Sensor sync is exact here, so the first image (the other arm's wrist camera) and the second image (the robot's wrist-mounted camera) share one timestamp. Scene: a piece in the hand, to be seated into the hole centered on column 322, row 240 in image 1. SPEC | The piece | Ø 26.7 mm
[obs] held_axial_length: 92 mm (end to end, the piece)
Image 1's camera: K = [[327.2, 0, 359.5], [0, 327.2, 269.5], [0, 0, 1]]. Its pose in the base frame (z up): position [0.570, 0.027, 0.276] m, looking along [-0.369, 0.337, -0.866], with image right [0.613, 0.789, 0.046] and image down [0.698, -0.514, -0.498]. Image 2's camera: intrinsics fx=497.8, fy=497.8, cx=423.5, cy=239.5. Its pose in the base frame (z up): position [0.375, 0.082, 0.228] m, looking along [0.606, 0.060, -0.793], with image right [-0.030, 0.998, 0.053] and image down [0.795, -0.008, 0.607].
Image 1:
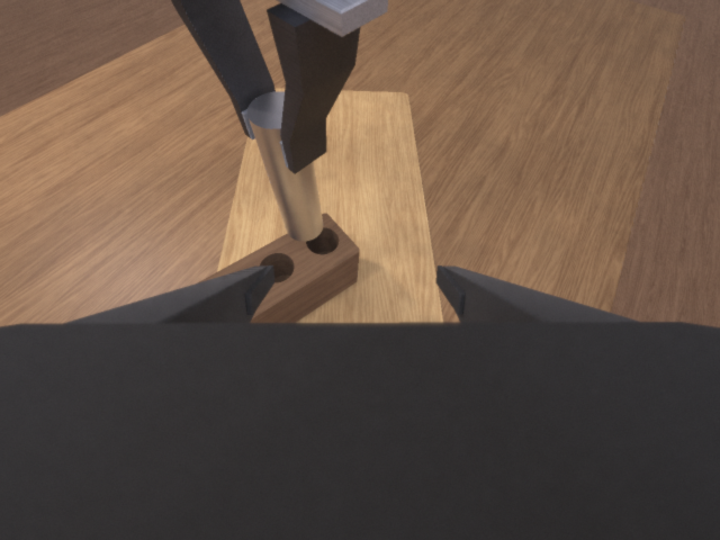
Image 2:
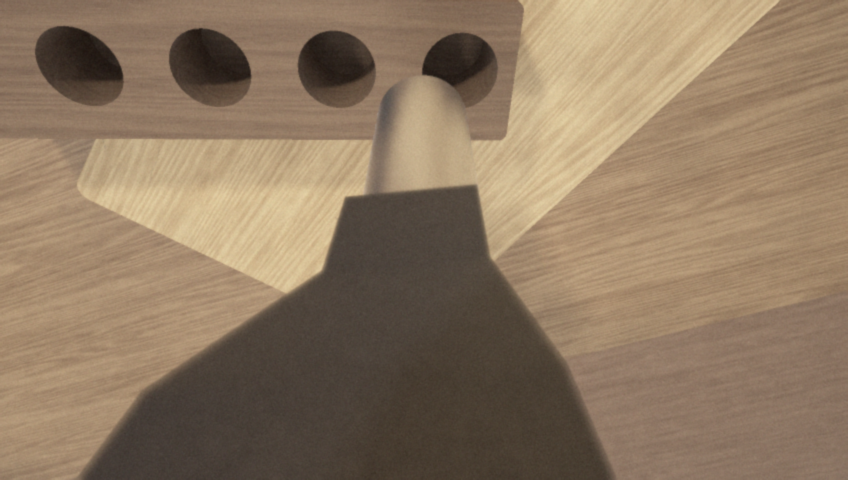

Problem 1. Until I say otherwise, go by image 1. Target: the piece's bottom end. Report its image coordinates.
x=304, y=225
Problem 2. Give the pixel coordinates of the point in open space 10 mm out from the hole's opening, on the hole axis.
x=321, y=233
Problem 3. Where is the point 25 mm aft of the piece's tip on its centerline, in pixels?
x=299, y=202
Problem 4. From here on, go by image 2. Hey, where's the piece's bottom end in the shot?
x=422, y=119
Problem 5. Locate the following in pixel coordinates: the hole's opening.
x=459, y=72
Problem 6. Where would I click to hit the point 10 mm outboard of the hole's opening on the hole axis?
x=463, y=82
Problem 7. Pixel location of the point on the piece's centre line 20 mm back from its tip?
x=421, y=150
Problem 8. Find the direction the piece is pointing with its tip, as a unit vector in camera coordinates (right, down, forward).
[0.00, -0.61, 0.79]
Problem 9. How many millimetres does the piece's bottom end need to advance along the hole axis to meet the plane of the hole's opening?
34.5 mm
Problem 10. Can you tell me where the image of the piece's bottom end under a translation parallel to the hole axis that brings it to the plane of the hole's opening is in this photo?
x=417, y=79
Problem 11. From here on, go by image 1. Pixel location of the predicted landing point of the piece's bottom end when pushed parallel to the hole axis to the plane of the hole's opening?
x=308, y=252
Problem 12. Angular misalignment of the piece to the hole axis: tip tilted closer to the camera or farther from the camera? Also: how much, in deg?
1.6 degrees farther
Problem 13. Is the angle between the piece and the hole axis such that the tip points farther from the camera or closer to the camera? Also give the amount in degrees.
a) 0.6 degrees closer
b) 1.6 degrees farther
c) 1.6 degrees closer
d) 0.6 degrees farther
b
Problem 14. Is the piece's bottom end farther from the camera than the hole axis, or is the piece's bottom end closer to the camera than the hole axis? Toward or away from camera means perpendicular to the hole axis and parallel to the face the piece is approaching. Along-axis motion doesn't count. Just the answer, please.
Closer
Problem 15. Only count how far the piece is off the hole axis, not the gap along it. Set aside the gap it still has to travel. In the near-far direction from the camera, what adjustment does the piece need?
Move it farther from the camera.
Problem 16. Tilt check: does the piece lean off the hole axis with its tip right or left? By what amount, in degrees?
2.6 degrees right
